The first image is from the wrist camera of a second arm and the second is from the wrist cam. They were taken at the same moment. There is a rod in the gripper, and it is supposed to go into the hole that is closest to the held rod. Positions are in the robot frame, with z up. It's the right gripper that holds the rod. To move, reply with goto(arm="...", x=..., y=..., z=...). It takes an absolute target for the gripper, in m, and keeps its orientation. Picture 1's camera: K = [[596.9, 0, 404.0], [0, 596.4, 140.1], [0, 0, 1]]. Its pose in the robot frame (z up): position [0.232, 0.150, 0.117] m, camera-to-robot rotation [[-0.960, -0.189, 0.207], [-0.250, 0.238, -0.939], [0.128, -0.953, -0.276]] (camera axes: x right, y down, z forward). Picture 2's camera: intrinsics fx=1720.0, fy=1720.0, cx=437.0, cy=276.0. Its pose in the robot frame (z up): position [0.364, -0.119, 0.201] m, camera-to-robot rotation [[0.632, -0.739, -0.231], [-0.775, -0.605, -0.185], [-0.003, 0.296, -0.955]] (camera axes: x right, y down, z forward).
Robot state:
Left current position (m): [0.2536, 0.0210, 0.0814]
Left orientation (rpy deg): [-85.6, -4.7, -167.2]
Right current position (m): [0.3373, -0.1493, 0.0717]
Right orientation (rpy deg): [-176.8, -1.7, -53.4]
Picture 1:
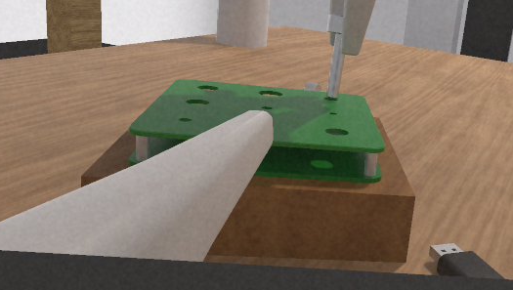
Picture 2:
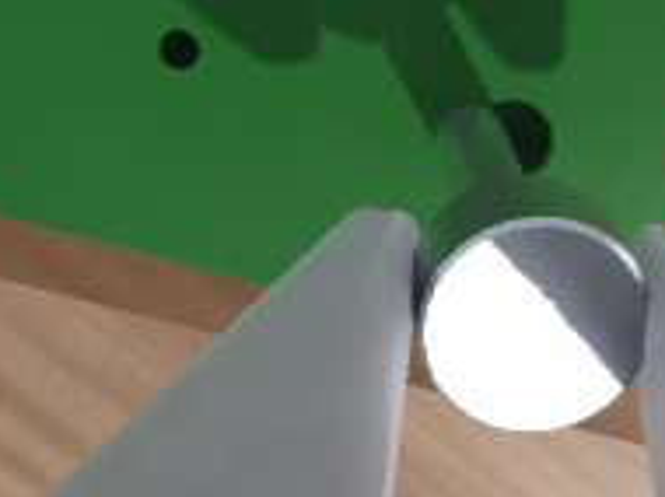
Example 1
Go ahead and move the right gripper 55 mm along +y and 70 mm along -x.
goto(arm="right", x=0.2673, y=-0.0943, z=0.0717)
